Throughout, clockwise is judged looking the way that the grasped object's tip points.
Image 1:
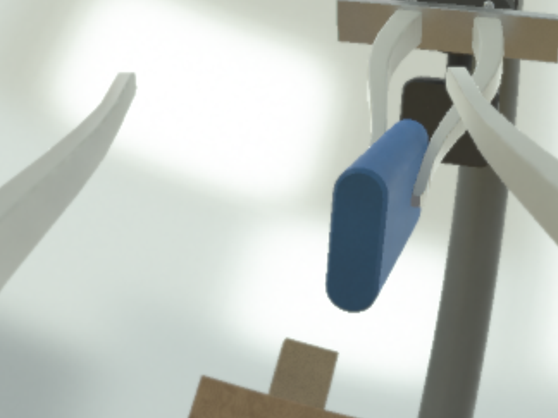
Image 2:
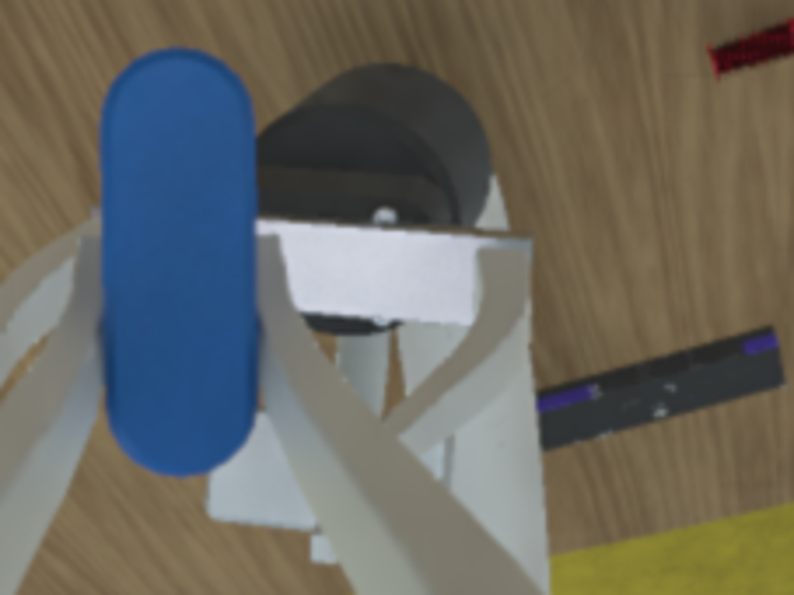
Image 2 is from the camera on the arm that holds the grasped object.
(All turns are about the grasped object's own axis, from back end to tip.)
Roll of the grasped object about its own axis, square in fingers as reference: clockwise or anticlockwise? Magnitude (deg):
0 deg
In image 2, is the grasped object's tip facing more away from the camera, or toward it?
away
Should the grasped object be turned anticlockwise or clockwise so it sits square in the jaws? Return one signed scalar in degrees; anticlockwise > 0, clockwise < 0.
0
